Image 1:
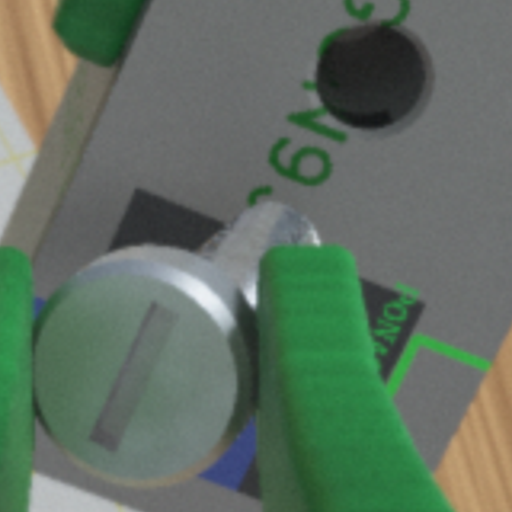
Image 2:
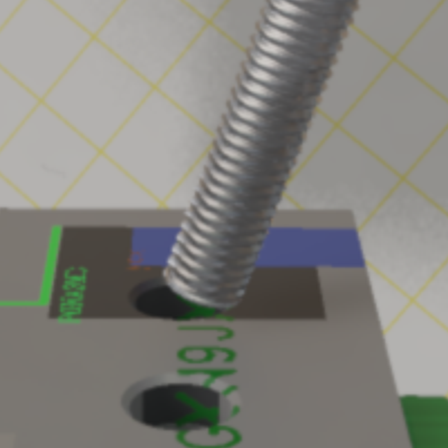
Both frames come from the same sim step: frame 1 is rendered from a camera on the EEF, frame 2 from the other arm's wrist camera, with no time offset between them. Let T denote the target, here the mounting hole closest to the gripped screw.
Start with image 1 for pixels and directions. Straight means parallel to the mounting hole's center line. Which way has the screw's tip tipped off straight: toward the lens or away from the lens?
Away from the lens, by 12°.

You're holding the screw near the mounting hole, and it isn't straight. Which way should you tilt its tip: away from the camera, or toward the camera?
toward

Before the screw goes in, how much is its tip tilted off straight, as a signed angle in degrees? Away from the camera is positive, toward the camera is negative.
+12°

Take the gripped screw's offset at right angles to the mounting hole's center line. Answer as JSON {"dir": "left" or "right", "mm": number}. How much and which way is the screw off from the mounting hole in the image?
{"dir": "right", "mm": 1.3}

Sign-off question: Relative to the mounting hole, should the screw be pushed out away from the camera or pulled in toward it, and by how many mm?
Out away from the camera, 5.9 mm

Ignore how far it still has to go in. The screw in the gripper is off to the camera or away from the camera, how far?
To the camera, 5.9 mm.

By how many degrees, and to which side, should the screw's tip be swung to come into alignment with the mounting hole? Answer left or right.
13 degrees, left

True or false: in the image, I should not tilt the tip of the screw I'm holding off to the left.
False
